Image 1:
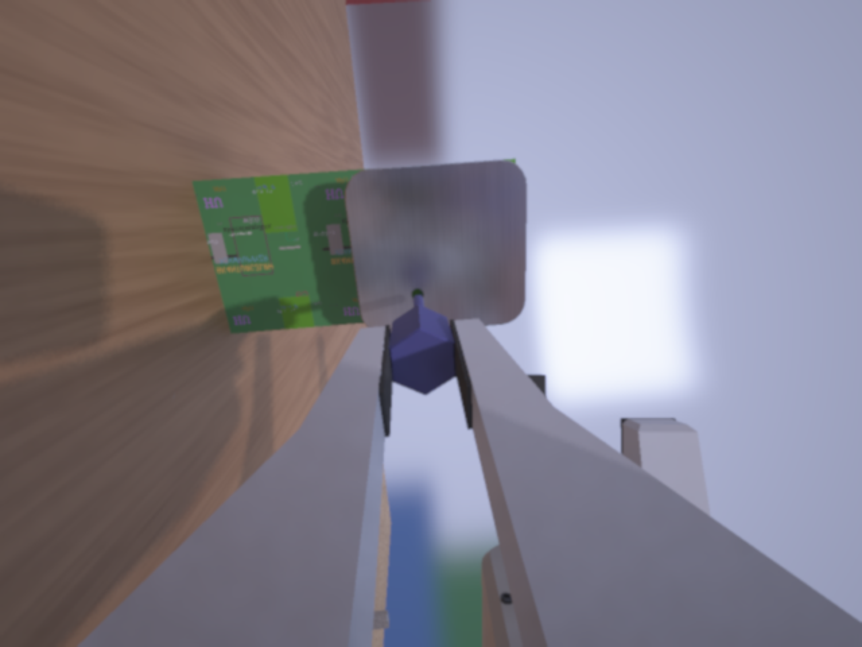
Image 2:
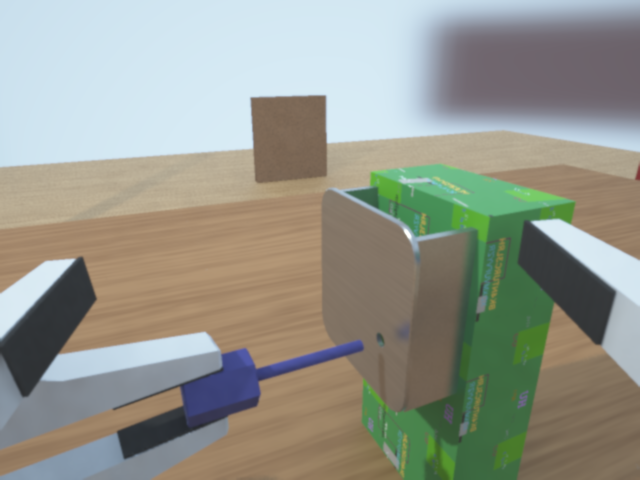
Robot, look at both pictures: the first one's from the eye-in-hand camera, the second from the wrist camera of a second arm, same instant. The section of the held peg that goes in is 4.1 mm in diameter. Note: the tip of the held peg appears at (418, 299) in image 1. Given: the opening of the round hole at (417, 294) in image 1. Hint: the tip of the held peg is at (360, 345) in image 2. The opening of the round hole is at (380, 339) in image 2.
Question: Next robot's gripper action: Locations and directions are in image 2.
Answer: It's lined up and straight, so slide it straight in.
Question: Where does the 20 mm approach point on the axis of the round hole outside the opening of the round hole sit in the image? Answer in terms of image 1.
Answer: (418, 307)
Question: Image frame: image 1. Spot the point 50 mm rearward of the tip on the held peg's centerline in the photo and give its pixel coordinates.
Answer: (421, 346)
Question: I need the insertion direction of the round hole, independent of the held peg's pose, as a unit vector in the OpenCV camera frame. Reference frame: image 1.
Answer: [-0.05, -0.32, 0.95]
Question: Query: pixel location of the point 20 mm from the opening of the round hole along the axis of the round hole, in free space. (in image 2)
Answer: (330, 354)
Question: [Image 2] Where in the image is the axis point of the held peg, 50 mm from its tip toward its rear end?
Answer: (220, 385)
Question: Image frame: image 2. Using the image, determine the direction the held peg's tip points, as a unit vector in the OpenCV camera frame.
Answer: [0.91, -0.16, 0.39]
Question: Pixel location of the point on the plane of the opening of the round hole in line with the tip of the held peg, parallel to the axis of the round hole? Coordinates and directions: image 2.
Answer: (380, 339)
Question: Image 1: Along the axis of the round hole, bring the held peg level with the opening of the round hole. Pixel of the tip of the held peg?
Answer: (417, 294)
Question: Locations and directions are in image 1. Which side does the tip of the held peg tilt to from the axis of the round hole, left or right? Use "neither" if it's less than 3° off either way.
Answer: neither
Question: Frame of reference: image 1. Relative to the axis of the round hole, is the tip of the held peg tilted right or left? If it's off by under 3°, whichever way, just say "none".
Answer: none
